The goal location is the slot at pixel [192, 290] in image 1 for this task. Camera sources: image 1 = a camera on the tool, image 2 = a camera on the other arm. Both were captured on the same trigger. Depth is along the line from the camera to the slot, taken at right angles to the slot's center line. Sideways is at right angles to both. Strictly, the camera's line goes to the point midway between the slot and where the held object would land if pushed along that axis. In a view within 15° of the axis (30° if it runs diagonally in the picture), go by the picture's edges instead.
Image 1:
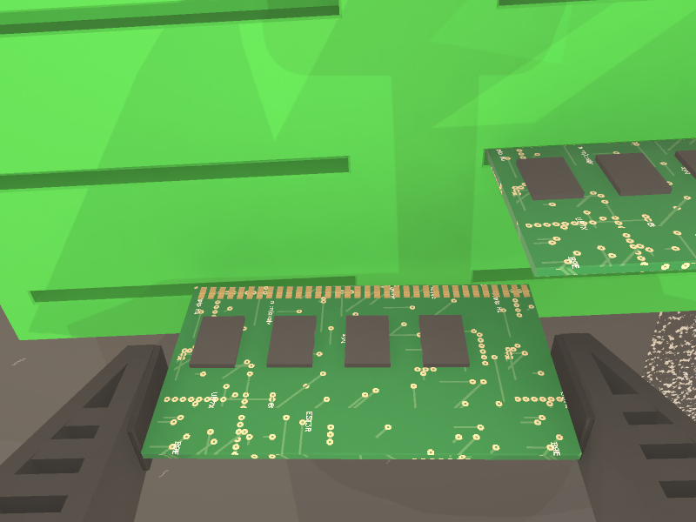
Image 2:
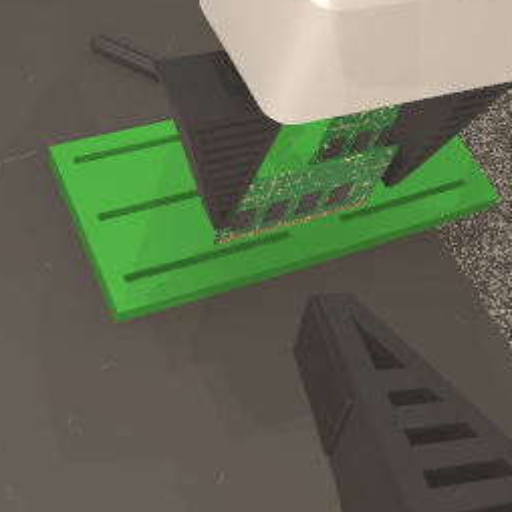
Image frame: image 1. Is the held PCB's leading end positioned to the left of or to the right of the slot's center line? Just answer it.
right

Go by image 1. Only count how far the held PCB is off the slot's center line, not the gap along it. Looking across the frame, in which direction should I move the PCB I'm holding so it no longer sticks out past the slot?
To the left.

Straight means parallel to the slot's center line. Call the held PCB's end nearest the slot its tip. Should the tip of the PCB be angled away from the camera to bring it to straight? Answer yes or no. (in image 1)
yes

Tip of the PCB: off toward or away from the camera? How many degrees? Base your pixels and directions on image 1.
Toward, 1.9°

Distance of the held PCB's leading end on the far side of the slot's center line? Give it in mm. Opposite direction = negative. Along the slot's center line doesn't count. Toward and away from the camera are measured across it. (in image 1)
-10

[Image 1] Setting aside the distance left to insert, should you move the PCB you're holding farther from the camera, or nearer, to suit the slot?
Farther

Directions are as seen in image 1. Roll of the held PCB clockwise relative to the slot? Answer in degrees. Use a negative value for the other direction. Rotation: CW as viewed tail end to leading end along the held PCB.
1.3

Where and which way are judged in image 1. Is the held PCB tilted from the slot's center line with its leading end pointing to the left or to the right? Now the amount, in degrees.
right, 1.4 degrees
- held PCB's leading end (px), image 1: (360, 287)
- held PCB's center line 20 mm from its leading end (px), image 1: (359, 360)
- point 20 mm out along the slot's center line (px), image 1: (171, 358)
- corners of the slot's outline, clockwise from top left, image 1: (28, 292), (355, 277), (355, 288), (34, 303)
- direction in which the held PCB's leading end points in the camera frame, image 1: [0.02, -0.63, 0.77]
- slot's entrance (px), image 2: (210, 255)
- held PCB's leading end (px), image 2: (292, 223)
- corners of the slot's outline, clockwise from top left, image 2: (123, 274), (287, 230), (290, 236), (126, 282)
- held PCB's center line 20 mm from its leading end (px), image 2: (306, 195)
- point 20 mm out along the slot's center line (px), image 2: (222, 226)
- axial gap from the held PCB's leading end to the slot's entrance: 4 mm
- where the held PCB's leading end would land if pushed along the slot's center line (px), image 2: (289, 228)
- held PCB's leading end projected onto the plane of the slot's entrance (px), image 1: (359, 275)

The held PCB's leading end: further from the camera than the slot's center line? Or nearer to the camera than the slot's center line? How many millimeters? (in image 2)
further, 28 mm

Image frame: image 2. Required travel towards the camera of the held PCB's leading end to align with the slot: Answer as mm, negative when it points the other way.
28

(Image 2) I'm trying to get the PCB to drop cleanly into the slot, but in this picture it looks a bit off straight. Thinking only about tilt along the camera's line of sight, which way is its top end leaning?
Toward the camera

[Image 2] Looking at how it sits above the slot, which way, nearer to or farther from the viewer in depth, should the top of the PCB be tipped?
Away from the viewer
